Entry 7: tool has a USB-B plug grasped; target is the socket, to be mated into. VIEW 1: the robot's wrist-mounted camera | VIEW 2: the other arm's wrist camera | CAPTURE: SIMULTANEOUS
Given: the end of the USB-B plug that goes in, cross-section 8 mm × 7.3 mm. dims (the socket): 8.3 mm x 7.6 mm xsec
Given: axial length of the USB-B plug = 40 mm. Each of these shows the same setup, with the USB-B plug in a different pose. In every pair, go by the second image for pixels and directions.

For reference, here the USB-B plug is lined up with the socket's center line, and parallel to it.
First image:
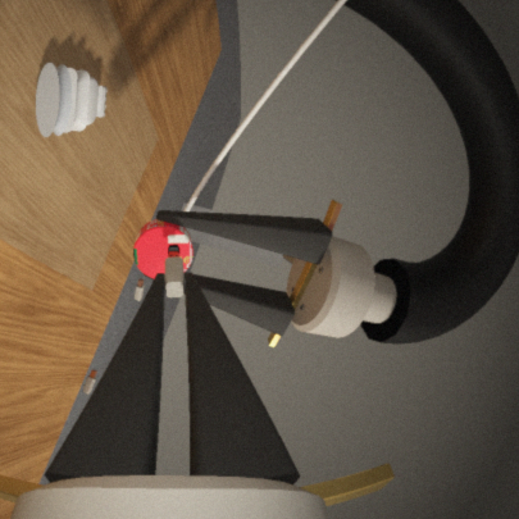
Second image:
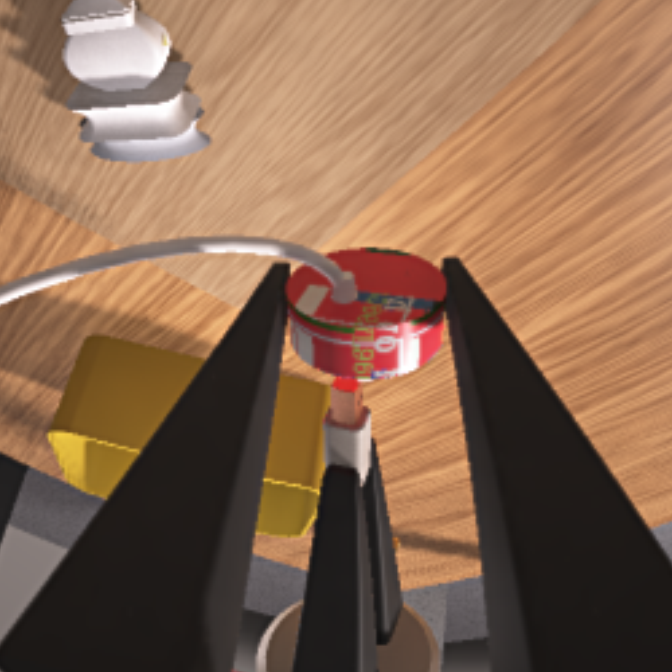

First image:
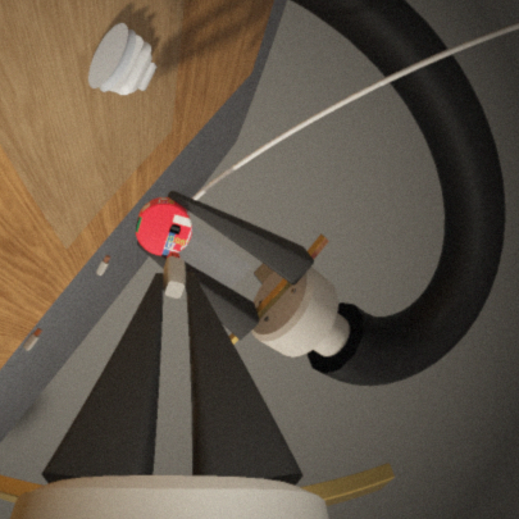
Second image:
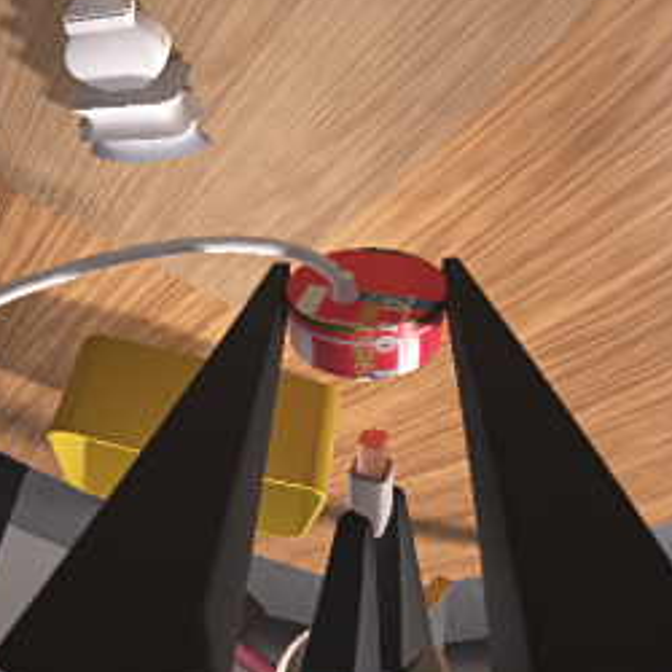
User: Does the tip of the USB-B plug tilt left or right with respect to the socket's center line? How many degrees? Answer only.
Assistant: Right, 0.2°
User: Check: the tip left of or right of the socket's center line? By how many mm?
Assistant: Right, 7 mm
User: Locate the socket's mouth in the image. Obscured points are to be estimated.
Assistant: [345, 348]
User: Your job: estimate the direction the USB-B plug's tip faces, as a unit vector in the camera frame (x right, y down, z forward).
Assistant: [-0.08, -0.92, -0.39]
